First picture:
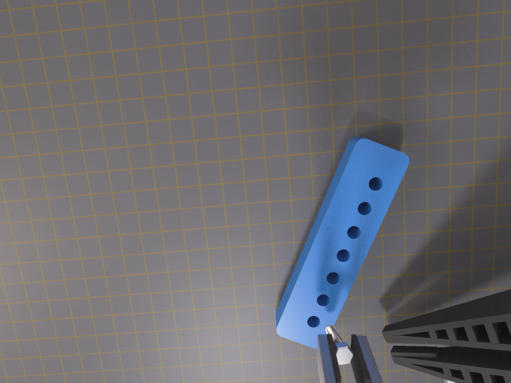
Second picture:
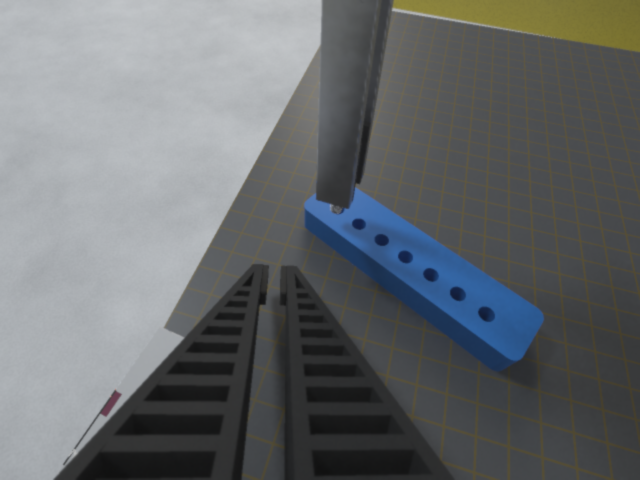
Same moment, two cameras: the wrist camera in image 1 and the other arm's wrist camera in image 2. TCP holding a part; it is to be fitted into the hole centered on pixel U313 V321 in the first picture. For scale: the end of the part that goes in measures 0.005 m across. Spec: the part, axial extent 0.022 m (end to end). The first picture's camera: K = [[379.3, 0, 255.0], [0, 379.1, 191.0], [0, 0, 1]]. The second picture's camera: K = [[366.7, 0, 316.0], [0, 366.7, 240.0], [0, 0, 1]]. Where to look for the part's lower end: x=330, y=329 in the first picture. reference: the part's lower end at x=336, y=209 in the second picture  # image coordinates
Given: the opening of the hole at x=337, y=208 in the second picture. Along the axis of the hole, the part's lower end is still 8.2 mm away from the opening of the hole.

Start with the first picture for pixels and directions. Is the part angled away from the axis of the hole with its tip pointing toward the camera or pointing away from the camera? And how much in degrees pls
Away, 1 degree
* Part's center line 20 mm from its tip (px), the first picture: x=342, y=354
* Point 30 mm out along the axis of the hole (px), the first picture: x=322, y=361
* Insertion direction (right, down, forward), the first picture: [0.03, -0.20, 0.98]
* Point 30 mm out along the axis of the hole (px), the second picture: x=343, y=158
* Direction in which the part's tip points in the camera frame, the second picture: [-0.04, 0.48, 0.88]
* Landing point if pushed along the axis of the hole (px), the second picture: x=334, y=221
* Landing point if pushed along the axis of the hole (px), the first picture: x=327, y=319

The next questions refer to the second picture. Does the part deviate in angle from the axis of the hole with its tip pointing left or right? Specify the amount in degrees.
Unclear from this view: somewhere between 28 degrees left and 5 degrees right. A closer look or another angle would help.
